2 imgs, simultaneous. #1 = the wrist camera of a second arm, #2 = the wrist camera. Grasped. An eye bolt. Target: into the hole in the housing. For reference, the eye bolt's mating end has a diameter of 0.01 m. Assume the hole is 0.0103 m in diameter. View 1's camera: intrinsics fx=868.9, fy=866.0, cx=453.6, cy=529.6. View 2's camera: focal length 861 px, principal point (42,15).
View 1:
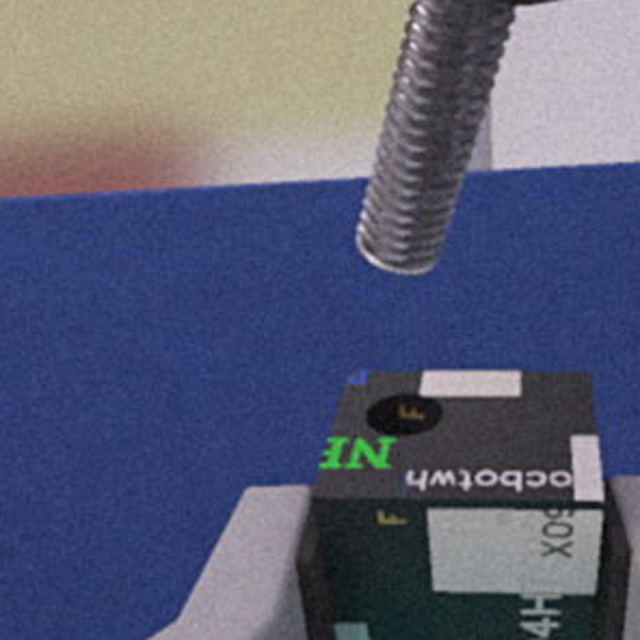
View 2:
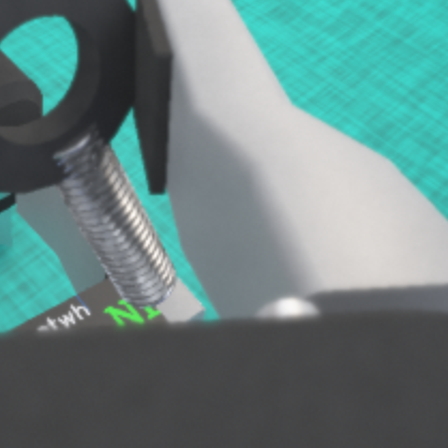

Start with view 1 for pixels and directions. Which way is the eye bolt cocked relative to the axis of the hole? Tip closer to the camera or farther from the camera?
farther
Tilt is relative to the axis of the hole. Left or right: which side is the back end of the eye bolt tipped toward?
Right
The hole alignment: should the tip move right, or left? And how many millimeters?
left, 1 mm
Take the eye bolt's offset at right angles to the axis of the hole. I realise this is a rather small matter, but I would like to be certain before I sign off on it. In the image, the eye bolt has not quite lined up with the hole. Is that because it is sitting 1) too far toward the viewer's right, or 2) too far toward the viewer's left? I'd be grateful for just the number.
1
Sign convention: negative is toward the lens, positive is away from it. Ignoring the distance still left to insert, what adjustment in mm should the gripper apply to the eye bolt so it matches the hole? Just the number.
-2
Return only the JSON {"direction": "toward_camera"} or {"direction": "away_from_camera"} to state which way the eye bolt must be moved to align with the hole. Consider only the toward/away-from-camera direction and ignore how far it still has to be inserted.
{"direction": "toward_camera"}
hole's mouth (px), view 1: (404,414)
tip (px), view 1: (396,250)
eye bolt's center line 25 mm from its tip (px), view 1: (457,31)
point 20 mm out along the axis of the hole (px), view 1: (391,268)
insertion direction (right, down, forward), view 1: [0.04, 0.76, 0.65]
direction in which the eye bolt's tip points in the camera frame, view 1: [-0.28, 0.59, 0.76]
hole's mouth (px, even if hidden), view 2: (139,357)
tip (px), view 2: (148,283)
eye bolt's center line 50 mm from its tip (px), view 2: (17,48)
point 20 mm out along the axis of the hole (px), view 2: (142,278)
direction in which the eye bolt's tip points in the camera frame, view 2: [0.40, 0.77, 0.50]
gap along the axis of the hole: 21 mm
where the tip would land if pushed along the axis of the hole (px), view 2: (145,368)
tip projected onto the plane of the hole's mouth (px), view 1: (410,405)
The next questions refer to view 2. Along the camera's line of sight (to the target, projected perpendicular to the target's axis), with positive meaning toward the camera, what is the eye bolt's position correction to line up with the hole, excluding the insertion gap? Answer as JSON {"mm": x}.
{"mm": -2}
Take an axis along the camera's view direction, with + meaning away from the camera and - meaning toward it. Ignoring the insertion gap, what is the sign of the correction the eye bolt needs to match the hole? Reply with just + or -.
+
